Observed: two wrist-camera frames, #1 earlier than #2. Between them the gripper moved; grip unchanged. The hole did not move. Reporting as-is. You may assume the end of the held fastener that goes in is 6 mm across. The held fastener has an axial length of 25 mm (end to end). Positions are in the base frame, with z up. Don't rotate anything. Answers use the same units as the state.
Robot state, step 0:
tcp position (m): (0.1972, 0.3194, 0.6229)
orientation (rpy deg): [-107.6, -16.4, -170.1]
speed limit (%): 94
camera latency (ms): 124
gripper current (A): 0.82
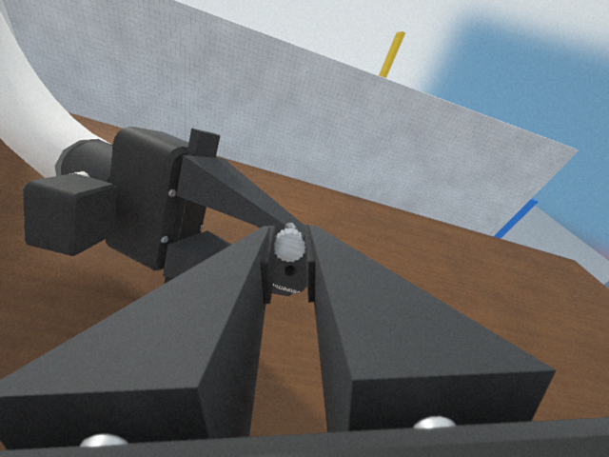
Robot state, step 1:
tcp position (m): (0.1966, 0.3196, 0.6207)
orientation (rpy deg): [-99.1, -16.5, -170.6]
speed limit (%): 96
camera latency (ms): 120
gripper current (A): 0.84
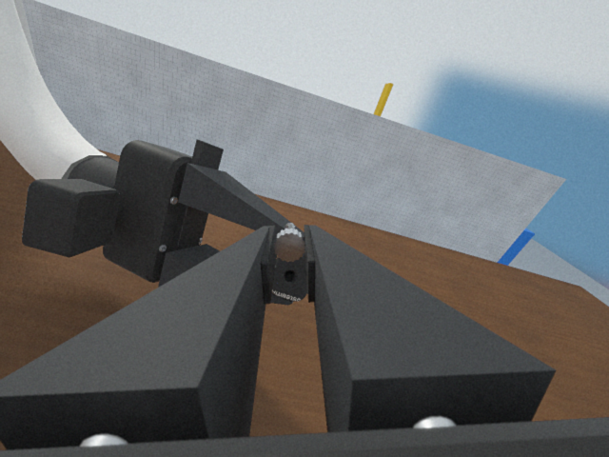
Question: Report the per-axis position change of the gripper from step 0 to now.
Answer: (-0.0006, 0.0002, -0.0022)
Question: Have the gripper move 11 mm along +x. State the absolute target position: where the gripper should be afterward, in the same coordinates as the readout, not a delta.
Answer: (0.2076, 0.3196, 0.6207)
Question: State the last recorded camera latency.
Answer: 120 ms
